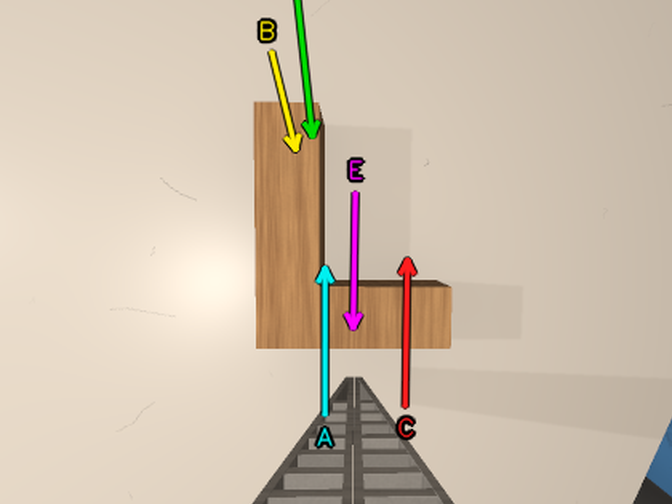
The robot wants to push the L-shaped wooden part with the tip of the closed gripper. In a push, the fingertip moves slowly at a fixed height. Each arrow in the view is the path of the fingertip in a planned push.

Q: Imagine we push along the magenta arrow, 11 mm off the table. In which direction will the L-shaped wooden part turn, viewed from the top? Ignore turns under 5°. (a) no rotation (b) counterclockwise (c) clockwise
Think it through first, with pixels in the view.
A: The push goes from [355, 193] to [353, 327].
In the view, it goes mostly down.
The center of mass is at [325, 258].
The push's line passes right of the center of mass.
Pushing down, right of the center of mass, turns it clockwise.
Answer: c
